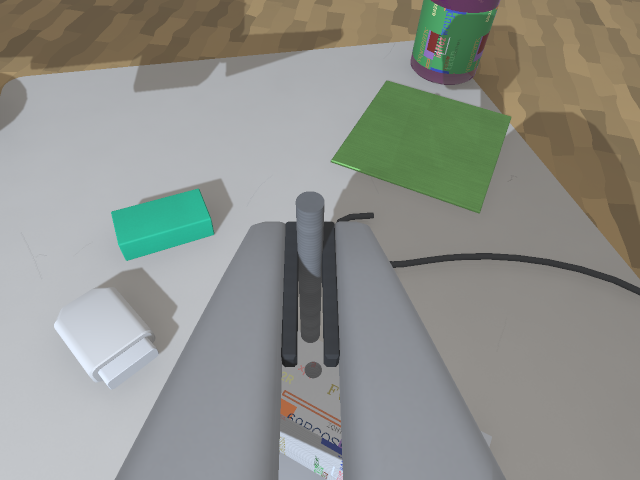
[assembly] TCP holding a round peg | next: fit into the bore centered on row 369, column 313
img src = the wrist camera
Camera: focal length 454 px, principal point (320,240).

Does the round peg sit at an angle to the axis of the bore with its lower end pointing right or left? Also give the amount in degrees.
right, 2 degrees
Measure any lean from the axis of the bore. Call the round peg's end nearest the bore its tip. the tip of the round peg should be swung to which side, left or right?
left
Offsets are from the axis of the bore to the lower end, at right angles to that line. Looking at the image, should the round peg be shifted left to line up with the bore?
No
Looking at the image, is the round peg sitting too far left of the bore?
Yes
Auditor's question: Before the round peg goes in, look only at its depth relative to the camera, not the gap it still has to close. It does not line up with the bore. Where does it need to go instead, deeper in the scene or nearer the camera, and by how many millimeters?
Deeper in the scene, 10.8 mm
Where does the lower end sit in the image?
(310,334)
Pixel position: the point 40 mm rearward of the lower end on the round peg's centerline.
(310,217)
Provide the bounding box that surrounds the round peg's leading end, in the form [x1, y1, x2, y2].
[300, 325, 319, 343]
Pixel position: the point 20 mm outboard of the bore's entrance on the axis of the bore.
(315,340)
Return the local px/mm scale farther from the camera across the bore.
3.0
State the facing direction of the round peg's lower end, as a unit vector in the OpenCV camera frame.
[-0.02, 0.61, 0.79]
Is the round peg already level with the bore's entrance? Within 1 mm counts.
no
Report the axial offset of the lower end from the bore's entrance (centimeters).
4.48 cm
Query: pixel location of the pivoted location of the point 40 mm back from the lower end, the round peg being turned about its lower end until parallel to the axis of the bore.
(317,213)
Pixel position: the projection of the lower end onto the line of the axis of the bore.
(319,293)
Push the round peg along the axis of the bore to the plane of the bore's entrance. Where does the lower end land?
(306,403)
